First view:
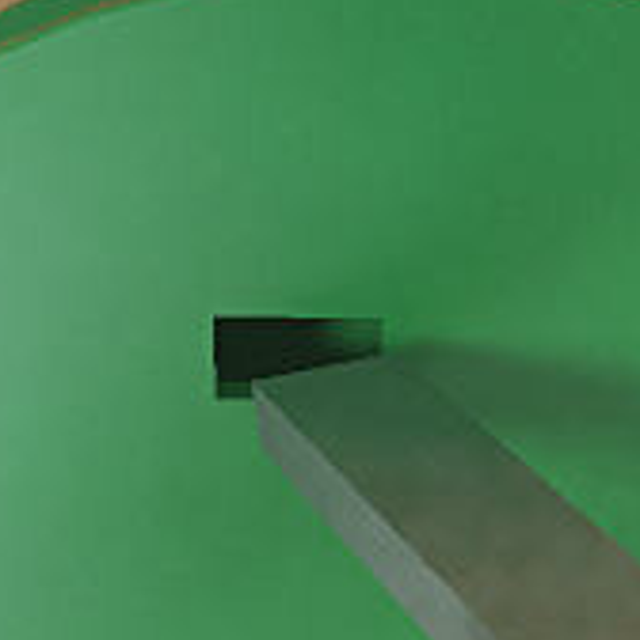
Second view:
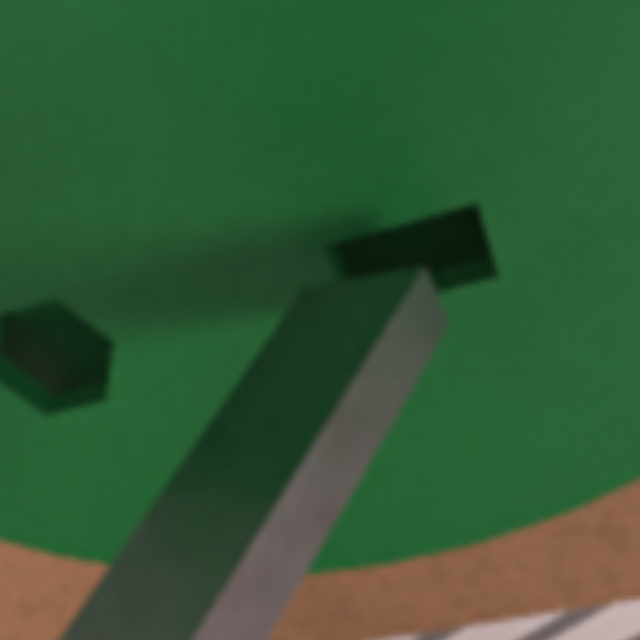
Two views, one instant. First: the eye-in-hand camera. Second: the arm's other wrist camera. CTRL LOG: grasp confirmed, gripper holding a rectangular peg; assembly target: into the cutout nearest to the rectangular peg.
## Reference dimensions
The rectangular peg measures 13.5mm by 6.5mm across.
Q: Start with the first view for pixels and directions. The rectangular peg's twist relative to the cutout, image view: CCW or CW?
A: CCW
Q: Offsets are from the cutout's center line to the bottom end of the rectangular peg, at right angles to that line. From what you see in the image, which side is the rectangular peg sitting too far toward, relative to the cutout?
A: The right
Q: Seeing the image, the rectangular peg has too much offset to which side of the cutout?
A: The right
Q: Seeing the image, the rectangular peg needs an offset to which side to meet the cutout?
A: The left
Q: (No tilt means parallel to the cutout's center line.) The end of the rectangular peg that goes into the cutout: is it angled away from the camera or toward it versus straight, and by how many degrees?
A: Away from the camera, 3.8°
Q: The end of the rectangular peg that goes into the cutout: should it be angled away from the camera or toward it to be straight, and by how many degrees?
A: Toward the camera, 3.8°
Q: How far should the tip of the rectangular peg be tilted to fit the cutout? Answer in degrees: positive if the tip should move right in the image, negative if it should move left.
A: +19.6°
